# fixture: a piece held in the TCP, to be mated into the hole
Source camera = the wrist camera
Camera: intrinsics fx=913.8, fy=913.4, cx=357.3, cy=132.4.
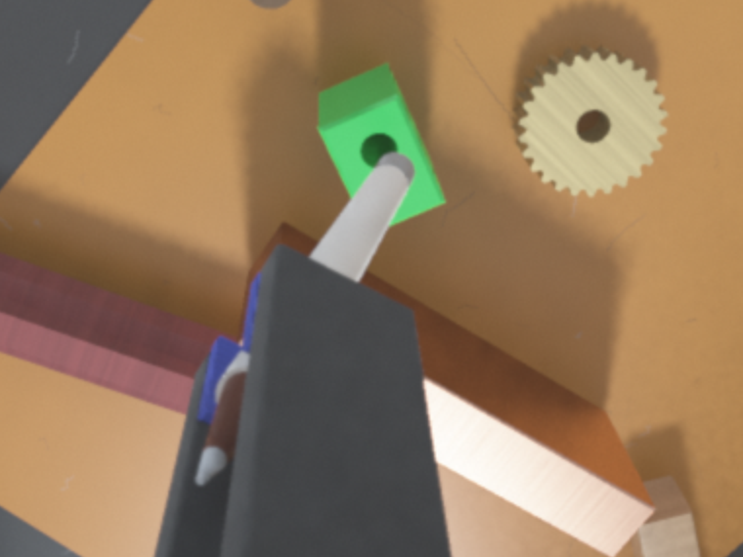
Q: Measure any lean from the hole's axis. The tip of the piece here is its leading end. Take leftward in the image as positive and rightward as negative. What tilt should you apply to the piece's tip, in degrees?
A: 13°

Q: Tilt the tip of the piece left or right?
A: Left

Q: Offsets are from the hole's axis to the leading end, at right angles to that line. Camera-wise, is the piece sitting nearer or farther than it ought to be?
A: nearer

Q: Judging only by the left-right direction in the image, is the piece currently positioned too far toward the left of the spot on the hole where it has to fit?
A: No

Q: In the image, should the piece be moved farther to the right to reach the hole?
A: No

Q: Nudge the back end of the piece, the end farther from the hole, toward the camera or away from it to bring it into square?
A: Away from it

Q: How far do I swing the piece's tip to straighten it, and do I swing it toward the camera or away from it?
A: 7°, toward the camera

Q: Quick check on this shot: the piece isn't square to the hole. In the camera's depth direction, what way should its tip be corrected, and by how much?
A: Toward the camera, 7°
